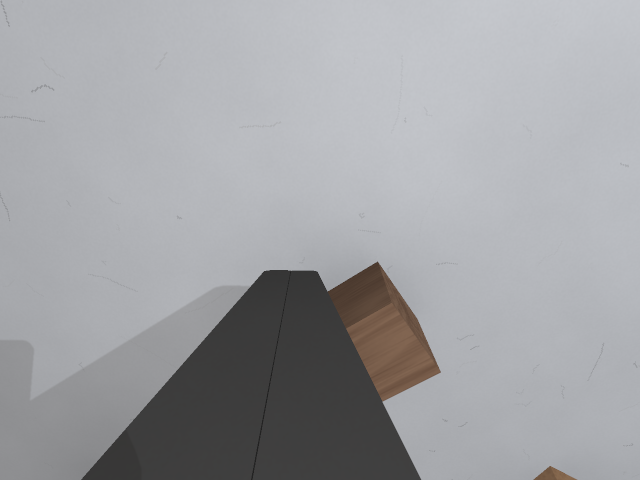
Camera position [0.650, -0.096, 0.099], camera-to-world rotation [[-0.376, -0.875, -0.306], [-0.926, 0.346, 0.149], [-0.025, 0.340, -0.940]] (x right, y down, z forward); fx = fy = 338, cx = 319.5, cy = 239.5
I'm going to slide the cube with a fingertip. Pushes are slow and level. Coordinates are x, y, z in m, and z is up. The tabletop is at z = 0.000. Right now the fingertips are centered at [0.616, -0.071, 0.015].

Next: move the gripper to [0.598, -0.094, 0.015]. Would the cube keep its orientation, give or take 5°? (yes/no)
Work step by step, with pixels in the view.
The push goes from [291, 275] to [391, 302].
In the view, it goes mostly right.
The center of mass is at [369, 332]. Projected to the push's height, it's at [370, 338].
The push's line passes above the center of mass.
Pushing right, above the center of mass, turns it clockwise.
Answer: no
